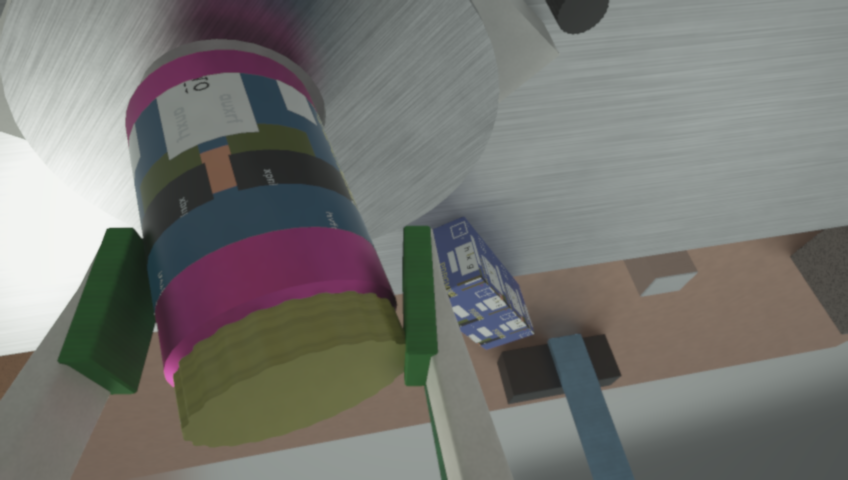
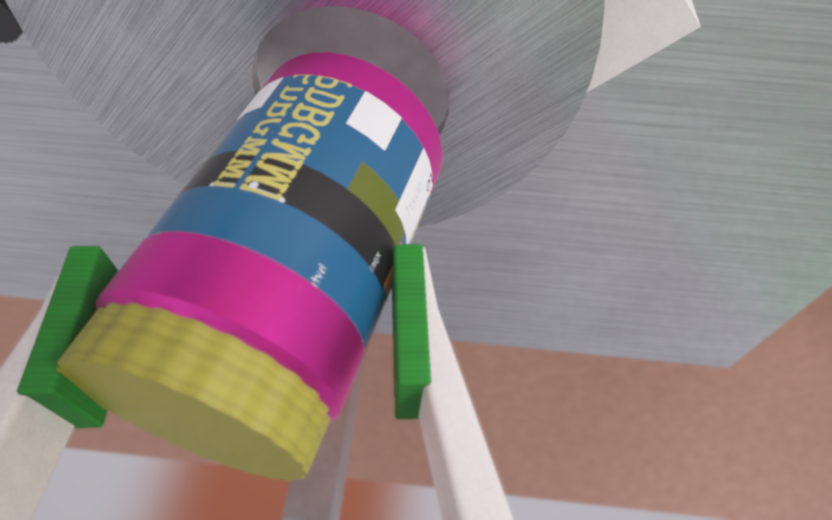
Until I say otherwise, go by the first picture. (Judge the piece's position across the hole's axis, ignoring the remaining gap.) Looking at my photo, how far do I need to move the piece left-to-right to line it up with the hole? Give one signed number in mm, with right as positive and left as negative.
+3.6 mm
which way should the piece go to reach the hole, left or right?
right
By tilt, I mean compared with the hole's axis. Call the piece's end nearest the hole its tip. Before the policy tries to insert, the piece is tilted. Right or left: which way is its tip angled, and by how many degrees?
Left, 12 degrees
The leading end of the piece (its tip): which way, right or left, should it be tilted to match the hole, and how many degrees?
Right, 12°
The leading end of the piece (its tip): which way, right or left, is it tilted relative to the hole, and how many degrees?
Left, 12°
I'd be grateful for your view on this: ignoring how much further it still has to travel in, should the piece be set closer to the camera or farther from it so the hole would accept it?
farther
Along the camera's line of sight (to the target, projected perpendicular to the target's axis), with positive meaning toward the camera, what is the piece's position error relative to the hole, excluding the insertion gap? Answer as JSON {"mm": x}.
{"mm": 4.7}
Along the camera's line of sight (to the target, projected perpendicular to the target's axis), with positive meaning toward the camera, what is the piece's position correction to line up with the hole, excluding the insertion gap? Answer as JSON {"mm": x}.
{"mm": -4.7}
